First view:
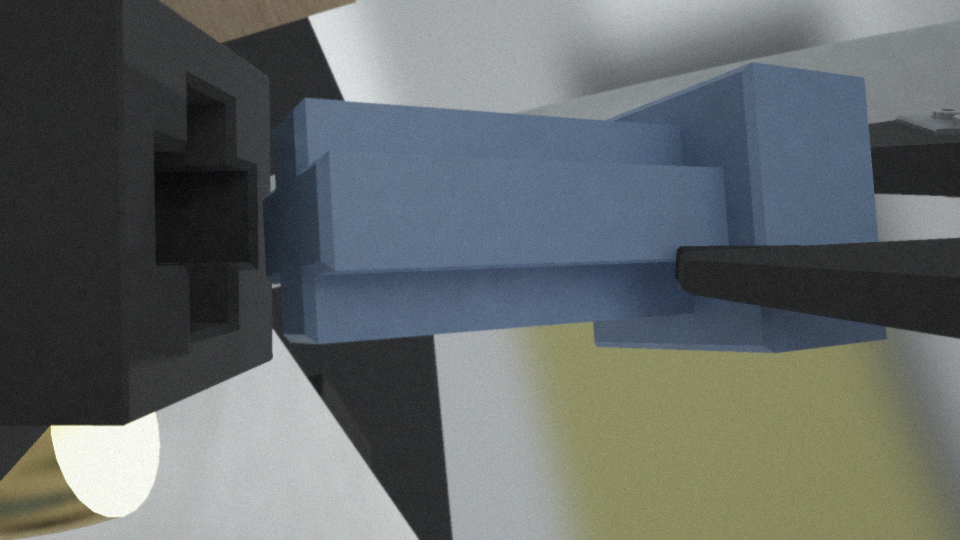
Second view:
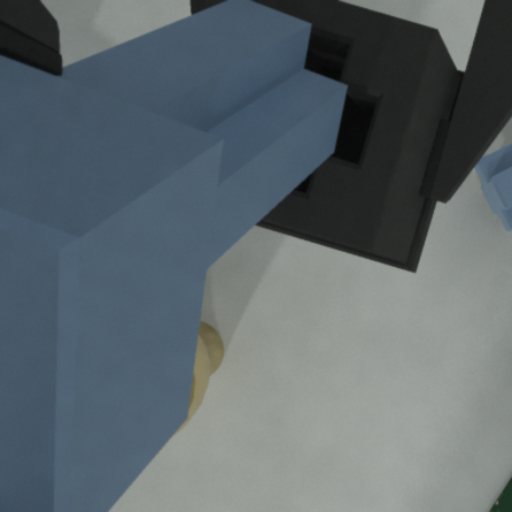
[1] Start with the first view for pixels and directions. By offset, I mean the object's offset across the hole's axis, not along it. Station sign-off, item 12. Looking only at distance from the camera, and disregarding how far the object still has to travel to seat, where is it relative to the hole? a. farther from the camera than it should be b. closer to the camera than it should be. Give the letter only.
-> b

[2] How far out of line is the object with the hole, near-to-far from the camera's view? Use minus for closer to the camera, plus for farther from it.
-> -0.8 mm

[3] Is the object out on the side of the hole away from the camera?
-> No

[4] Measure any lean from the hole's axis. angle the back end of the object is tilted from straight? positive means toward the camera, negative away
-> -31°

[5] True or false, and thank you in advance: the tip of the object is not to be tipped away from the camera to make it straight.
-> False

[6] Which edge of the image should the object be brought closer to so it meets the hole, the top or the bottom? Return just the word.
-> top

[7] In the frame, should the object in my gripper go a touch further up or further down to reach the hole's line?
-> up
